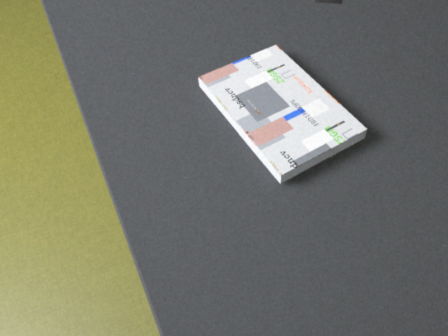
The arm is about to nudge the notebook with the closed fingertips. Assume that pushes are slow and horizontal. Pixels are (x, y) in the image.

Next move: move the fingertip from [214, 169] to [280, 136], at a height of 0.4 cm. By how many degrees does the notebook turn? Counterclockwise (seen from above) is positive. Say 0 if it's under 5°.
20

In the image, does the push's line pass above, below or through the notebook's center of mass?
Below it

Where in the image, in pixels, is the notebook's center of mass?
[277, 106]
